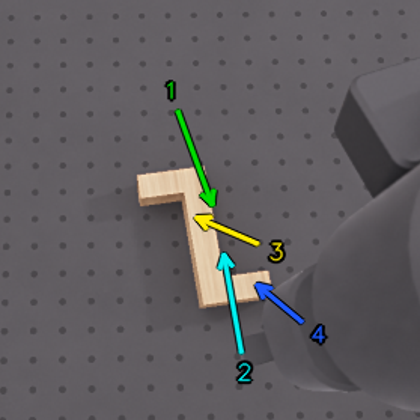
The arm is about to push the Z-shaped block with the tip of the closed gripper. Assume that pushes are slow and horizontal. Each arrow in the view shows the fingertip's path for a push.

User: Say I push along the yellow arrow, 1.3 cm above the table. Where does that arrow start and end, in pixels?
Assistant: From (257, 243) to (197, 217)

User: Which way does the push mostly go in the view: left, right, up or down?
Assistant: left

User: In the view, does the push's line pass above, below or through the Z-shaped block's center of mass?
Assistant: Above it

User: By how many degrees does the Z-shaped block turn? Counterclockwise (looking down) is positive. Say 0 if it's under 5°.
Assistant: 8
